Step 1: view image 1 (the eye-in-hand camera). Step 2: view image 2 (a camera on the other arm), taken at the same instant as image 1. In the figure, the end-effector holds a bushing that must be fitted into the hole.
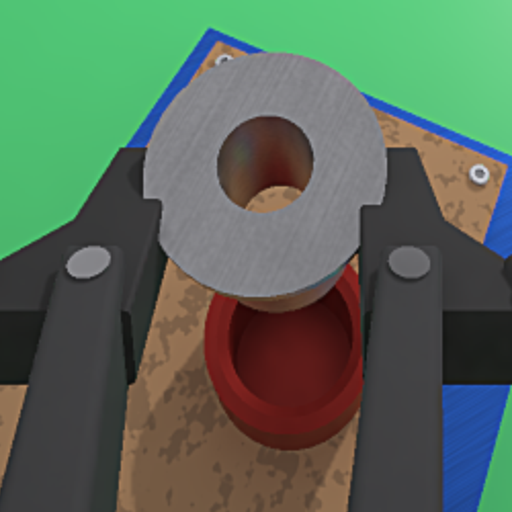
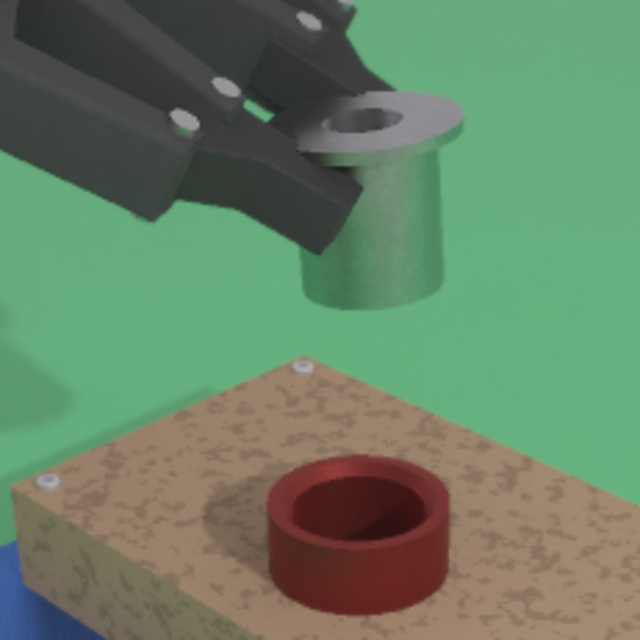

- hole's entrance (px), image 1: [290, 329]
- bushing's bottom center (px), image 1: [280, 227]
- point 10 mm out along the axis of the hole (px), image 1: [288, 312]
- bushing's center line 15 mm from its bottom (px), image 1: [272, 194]
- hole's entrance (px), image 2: [358, 500]
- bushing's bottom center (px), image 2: [373, 283]
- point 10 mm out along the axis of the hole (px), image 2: [358, 451]
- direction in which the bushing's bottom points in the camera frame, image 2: [0.10, 0.84, 0.53]
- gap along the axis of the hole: 42.0 mm
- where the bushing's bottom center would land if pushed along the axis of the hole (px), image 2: [373, 502]
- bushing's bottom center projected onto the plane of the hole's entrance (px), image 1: [289, 313]

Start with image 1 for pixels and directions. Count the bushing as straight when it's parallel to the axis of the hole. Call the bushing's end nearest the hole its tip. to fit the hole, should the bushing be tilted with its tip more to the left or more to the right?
left

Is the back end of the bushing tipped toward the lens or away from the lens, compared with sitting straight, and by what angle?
Toward the lens, 4°

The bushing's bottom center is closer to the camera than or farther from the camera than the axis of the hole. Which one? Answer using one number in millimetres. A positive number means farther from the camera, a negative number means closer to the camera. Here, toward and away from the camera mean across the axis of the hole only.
2.8

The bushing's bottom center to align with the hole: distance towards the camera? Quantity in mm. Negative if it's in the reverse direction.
2.8
